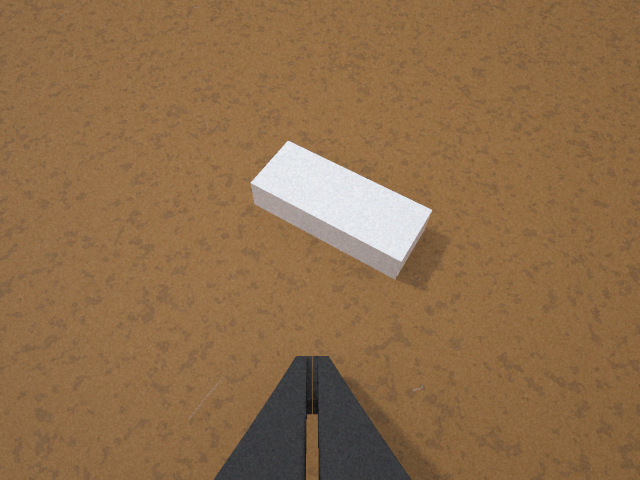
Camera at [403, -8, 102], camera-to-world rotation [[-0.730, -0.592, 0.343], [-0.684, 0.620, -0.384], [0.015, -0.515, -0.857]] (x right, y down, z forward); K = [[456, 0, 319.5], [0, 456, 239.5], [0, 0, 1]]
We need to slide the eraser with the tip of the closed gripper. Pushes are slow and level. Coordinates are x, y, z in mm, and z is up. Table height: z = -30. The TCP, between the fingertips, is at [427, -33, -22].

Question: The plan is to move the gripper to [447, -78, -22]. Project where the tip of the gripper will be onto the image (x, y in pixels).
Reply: [364, 220]

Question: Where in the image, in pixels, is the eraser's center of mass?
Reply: [339, 207]

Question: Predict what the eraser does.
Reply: It slides, and turns counterclockwise by about 20° (seen from above).

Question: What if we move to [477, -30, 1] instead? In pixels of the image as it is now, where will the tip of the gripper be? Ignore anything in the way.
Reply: [166, 217]

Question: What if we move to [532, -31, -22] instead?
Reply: [90, 161]

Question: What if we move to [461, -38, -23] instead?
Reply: [243, 273]

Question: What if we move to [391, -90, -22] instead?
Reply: [536, 308]

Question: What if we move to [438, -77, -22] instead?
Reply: [382, 240]

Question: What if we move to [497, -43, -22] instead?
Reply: [179, 198]

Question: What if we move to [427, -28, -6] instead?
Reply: [298, 357]
